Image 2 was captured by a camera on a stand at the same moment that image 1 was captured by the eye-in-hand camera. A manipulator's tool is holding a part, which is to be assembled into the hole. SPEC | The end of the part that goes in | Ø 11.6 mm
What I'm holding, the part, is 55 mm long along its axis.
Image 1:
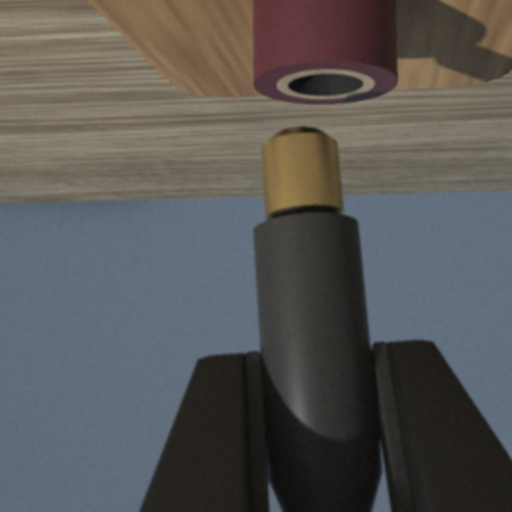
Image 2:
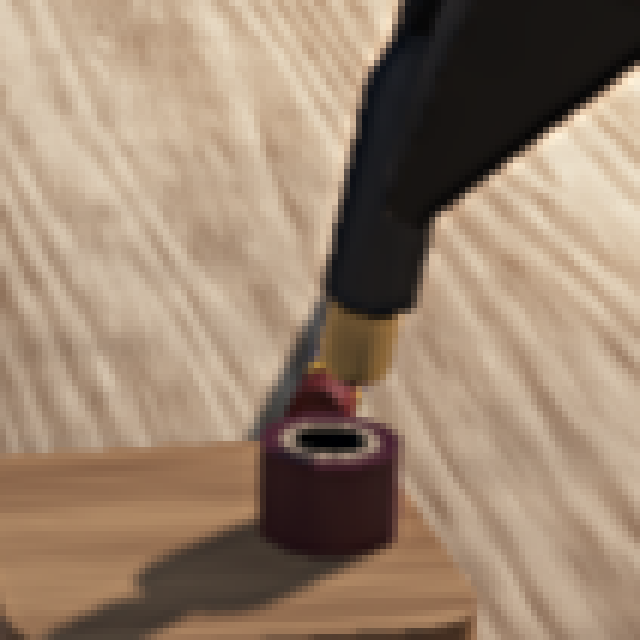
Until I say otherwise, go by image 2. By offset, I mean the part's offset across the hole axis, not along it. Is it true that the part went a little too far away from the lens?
Yes

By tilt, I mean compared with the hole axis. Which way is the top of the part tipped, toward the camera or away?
toward

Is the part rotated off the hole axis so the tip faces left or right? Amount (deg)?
9° left

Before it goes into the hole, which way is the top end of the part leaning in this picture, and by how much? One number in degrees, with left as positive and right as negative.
-9°

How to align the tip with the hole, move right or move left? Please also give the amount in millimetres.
3.0 mm left

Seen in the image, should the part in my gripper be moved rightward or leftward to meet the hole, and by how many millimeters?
Leftward, 3.0 mm
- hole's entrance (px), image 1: [325, 85]
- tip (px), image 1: [298, 137]
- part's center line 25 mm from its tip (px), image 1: [311, 303]
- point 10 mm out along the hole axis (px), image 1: [326, 148]
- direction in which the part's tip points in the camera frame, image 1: [-0.08, -0.97, 0.24]
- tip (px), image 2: [351, 375]
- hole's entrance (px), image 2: [330, 440]
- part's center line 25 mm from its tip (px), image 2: [383, 228]
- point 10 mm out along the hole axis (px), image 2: [332, 379]
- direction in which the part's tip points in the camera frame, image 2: [-0.16, 0.94, 0.30]
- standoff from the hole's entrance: 9.0 mm
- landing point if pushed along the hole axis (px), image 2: [350, 429]
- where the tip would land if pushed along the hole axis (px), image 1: [297, 78]

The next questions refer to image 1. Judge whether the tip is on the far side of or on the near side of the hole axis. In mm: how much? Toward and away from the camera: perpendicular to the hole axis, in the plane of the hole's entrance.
3.8 mm to the near side

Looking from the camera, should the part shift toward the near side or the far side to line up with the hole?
Far side
